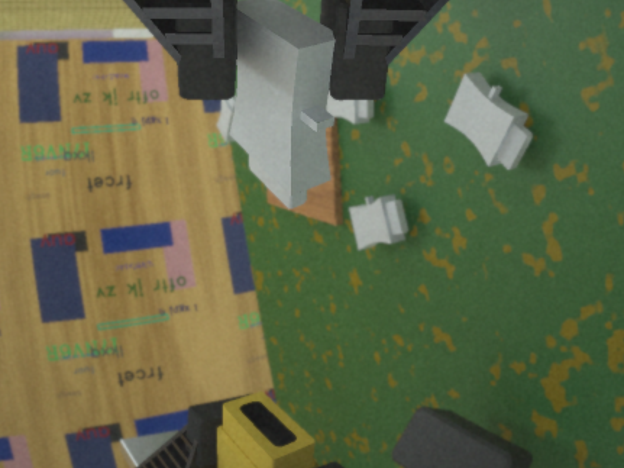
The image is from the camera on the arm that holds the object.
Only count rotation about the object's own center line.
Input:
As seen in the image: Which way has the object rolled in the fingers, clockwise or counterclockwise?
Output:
Counterclockwise
